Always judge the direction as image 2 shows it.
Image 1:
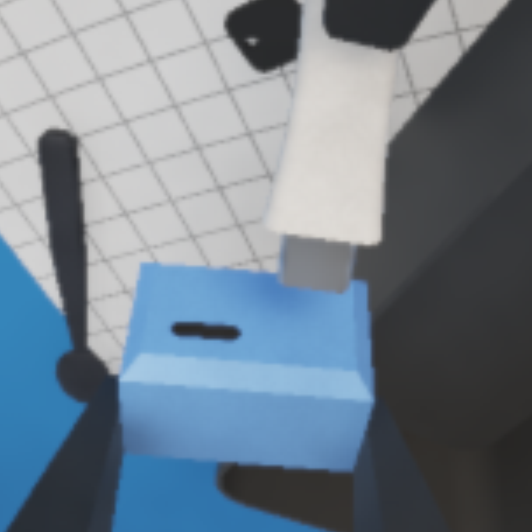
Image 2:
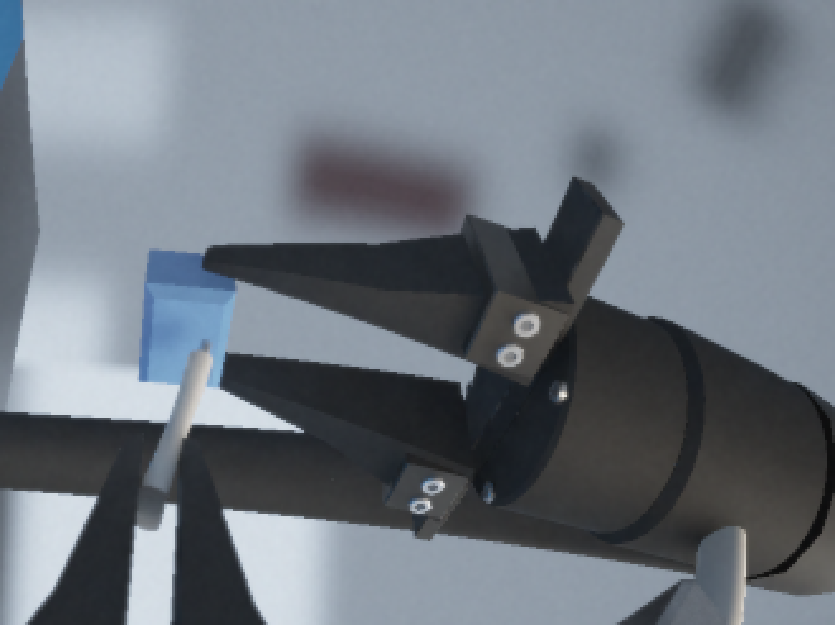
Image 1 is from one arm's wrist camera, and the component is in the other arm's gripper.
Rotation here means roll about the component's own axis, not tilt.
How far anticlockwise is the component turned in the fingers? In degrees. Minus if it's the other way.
-4
